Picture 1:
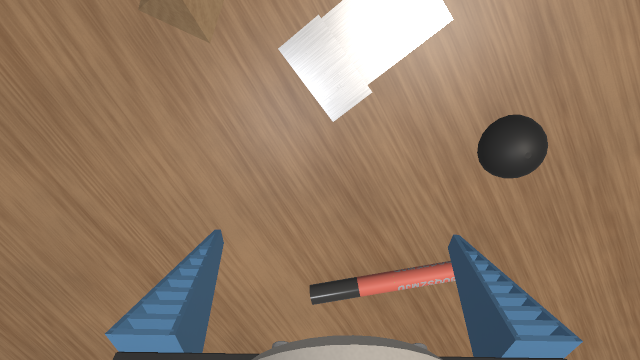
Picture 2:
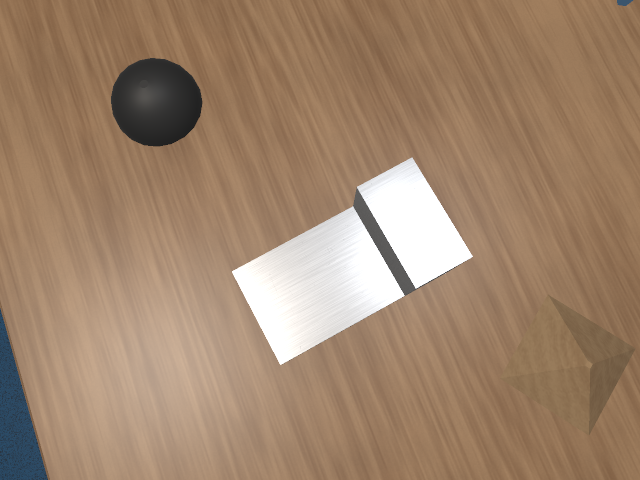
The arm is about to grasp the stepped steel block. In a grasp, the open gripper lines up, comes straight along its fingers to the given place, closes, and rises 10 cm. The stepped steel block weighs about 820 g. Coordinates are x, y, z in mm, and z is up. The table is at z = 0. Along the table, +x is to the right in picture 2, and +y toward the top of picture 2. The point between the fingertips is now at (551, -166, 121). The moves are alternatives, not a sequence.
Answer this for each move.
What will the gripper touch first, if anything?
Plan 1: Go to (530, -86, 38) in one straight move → Nothing
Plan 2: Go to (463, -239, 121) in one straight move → Nothing
